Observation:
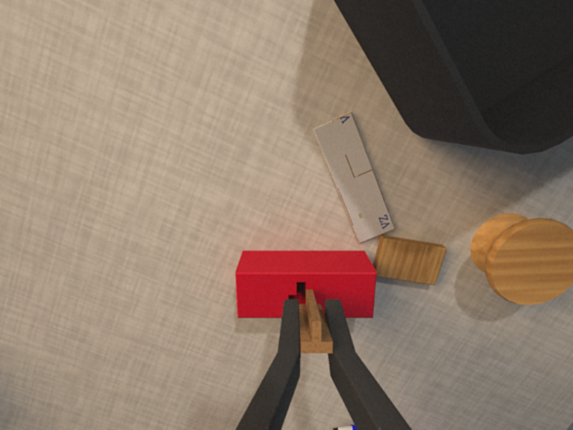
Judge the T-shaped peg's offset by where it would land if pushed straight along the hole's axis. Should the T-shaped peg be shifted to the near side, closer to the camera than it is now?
Yes
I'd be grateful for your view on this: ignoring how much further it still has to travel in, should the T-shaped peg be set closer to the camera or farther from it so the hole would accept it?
closer
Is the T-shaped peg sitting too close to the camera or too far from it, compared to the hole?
Too far
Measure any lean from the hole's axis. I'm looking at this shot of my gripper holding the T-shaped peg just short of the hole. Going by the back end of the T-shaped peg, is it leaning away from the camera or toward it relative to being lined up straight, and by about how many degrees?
Toward the camera, 15°
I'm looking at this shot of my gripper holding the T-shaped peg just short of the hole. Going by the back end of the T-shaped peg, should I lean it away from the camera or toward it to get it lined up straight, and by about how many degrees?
Away from the camera, 15°
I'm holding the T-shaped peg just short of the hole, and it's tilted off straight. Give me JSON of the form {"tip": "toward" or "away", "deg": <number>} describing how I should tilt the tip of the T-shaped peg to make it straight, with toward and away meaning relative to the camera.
{"tip": "toward", "deg": 15}
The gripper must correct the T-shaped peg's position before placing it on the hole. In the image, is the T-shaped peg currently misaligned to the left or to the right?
To the right
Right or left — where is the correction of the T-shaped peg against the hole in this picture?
Left
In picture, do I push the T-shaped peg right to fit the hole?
No
